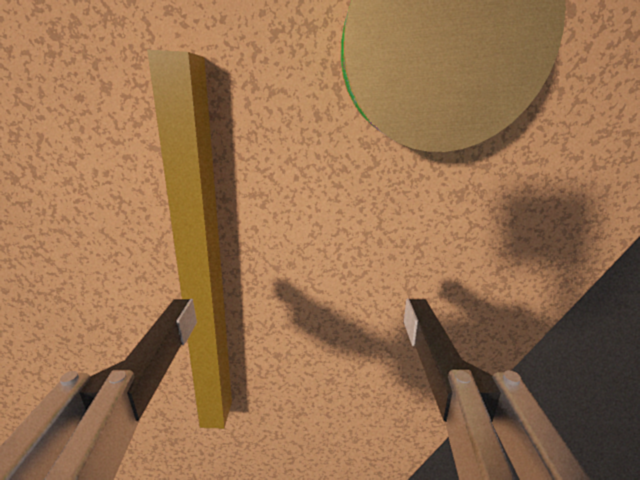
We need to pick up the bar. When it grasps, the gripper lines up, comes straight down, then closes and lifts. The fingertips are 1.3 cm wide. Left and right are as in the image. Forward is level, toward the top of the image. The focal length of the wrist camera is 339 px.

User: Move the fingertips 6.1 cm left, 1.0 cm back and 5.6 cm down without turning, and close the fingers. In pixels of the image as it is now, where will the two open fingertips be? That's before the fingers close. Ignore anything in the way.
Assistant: [128, 270] and [282, 270]

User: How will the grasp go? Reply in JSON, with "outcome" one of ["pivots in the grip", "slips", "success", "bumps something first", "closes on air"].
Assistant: {"outcome": "success"}

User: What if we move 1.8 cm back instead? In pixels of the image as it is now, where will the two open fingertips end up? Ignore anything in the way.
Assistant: [200, 343] and [401, 343]

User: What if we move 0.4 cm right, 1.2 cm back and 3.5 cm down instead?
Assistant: [227, 292] and [396, 291]
